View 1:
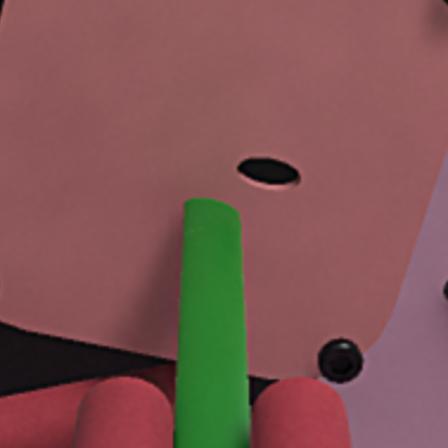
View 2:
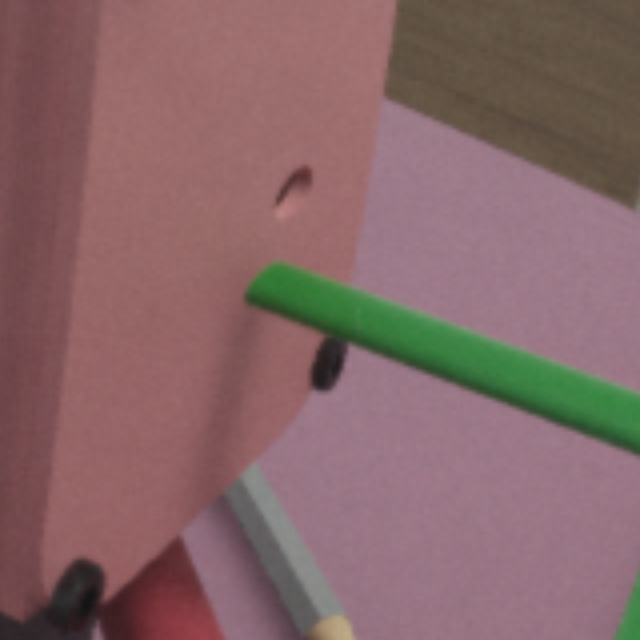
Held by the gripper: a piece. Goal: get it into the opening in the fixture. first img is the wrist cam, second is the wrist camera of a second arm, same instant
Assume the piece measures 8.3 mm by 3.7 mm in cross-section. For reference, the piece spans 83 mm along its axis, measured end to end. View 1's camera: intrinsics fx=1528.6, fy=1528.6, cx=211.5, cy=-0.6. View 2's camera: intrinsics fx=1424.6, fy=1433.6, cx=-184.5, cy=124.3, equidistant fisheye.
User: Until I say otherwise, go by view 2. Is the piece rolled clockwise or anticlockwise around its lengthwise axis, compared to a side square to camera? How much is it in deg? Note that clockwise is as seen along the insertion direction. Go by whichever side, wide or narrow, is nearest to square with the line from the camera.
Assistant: anticlockwise, 26°
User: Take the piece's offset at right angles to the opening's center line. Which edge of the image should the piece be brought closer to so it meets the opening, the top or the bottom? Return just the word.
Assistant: top
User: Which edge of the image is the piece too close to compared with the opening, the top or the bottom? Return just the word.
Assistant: bottom
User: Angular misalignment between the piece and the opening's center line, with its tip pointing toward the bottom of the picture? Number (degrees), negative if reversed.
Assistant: -2
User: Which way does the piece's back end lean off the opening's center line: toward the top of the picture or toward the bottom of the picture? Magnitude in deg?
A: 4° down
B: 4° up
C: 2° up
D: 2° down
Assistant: D
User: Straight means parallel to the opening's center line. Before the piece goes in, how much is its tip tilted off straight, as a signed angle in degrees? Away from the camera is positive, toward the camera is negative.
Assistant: +5°
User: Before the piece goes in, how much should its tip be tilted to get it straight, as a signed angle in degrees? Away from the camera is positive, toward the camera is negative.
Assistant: -5°
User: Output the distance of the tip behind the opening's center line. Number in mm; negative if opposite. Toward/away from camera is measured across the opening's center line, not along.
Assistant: -3.2
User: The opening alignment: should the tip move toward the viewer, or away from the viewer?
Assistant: away
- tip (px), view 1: (212, 211)
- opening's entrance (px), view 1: (269, 173)
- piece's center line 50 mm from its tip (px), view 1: (212, 395)
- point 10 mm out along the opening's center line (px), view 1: (278, 203)
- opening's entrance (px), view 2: (294, 192)
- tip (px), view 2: (266, 283)
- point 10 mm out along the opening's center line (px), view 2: (390, 220)
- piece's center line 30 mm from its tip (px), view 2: (560, 394)
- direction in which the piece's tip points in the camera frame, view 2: [-0.69, -0.26, 0.68]
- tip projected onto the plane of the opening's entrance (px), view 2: (256, 279)
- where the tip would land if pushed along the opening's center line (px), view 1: (211, 208)
